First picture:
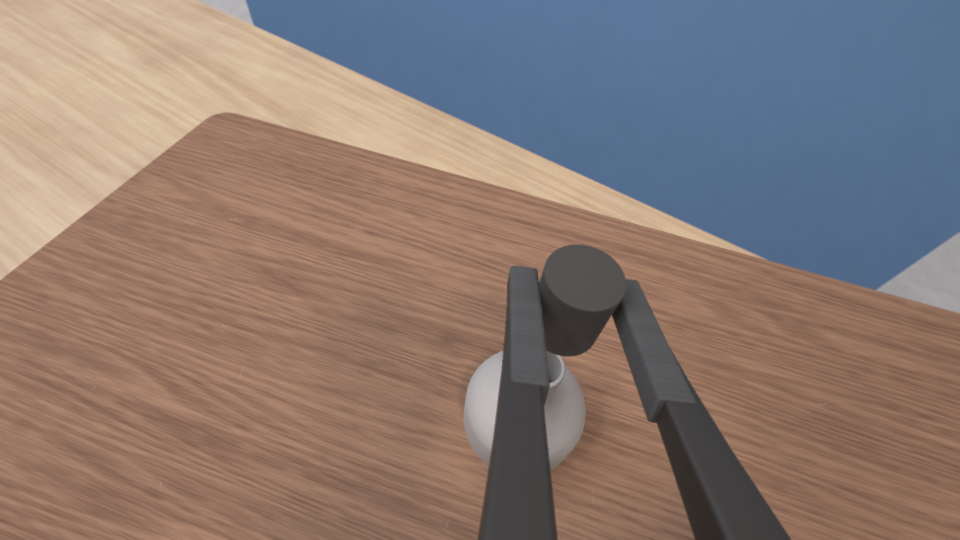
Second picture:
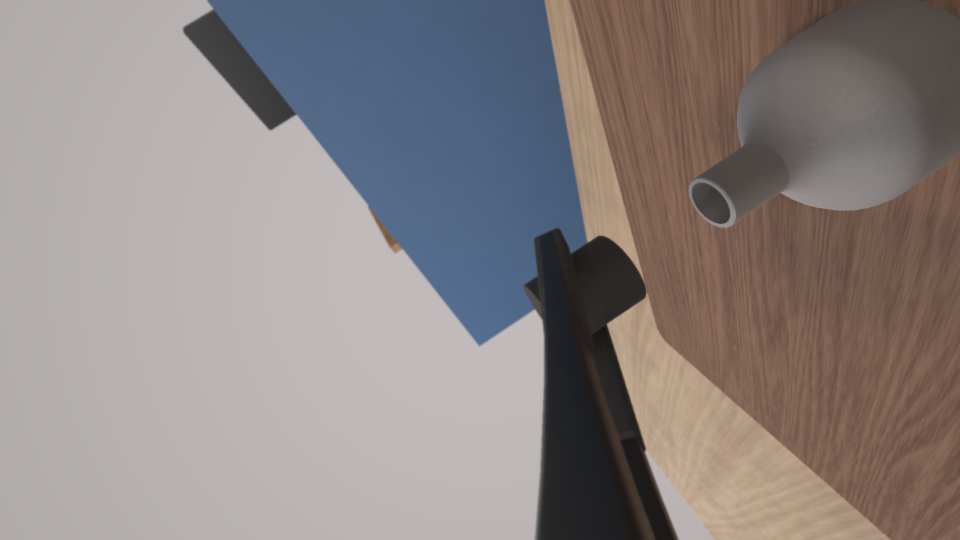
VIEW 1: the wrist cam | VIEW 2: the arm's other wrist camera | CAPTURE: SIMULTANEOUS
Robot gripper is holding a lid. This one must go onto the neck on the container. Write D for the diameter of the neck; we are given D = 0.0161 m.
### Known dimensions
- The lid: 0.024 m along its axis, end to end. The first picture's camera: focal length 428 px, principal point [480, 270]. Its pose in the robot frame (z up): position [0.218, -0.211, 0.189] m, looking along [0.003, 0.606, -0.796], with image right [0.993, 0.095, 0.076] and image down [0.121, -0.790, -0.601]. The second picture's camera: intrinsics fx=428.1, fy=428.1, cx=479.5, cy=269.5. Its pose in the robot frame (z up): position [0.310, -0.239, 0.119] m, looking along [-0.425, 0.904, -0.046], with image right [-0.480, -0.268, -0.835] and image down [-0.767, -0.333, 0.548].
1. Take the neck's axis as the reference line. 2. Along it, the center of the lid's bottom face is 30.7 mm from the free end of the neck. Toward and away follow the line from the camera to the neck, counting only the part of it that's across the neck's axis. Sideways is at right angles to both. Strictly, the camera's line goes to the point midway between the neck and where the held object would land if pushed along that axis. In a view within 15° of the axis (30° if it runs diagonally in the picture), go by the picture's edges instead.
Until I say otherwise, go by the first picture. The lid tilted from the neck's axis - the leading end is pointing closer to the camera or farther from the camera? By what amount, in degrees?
0°
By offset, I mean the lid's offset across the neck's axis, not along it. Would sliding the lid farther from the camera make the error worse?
No
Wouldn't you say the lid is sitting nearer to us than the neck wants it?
Yes
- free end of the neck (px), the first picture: [542, 365]
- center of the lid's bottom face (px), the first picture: [562, 324]
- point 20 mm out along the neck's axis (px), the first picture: [555, 338]
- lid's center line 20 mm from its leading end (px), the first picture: [580, 285]
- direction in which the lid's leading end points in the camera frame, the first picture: [-0.08, 0.60, 0.80]
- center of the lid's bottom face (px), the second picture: [620, 267]
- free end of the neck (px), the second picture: [710, 203]
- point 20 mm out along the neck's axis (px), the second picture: [650, 243]
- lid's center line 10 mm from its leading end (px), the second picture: [589, 287]
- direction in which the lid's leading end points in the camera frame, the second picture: [0.84, -0.55, 0.05]
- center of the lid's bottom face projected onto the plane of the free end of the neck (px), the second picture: [713, 204]
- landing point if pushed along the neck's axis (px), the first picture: [542, 368]
